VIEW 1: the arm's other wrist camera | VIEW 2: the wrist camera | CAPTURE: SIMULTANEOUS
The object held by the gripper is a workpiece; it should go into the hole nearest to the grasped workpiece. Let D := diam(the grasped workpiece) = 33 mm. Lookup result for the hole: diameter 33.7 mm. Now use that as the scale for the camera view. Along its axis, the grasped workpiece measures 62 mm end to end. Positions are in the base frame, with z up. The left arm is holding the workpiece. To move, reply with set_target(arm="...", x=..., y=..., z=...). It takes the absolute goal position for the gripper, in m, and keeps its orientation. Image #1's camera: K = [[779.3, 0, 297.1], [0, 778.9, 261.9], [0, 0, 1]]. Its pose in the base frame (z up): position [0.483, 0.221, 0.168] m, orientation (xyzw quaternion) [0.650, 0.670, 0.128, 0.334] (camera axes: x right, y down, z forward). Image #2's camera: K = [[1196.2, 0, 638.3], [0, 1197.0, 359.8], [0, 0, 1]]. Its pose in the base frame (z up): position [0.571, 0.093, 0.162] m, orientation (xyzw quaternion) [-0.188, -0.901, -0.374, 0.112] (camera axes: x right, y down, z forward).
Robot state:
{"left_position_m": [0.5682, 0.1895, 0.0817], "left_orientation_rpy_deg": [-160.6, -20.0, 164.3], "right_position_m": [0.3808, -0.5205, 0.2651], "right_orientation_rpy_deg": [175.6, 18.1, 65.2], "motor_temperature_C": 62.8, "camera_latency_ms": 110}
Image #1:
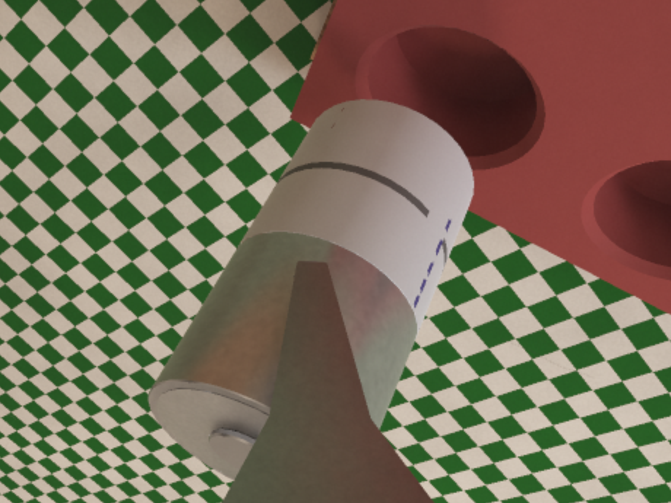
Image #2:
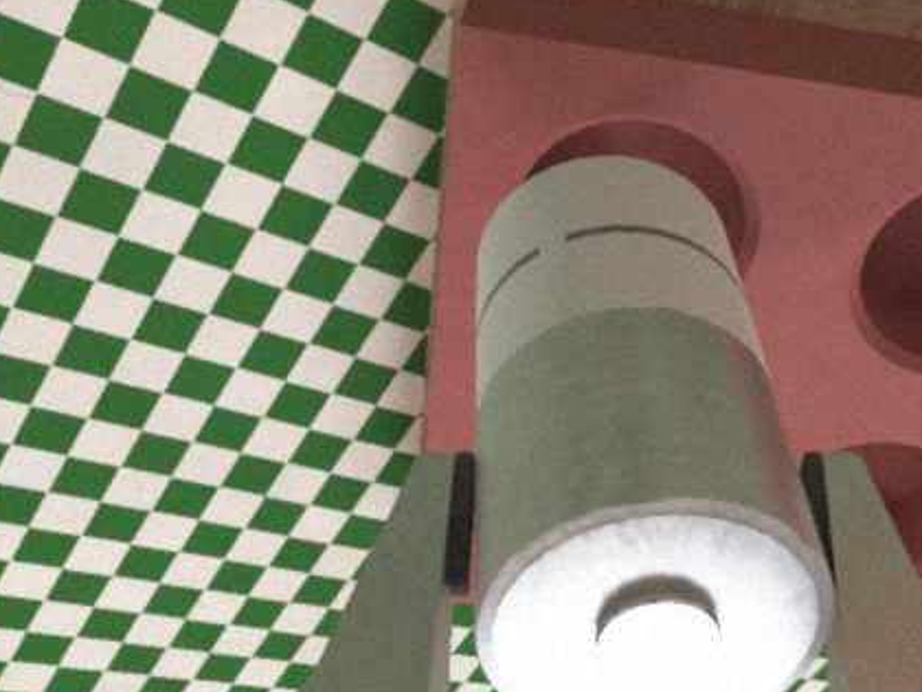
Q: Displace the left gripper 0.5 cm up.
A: set_target(arm="left", x=0.5682, y=0.1895, z=0.0867)
